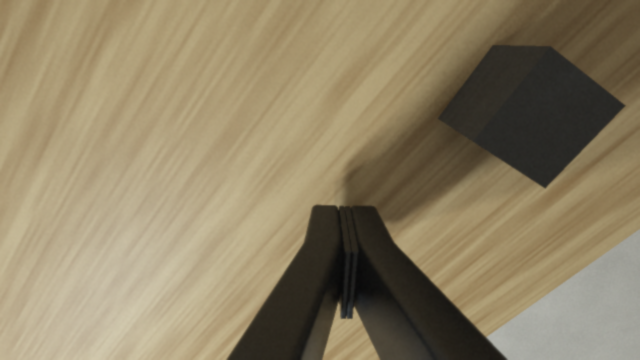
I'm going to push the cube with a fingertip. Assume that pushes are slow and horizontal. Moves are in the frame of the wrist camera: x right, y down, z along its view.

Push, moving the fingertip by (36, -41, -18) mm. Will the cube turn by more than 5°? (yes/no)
yes
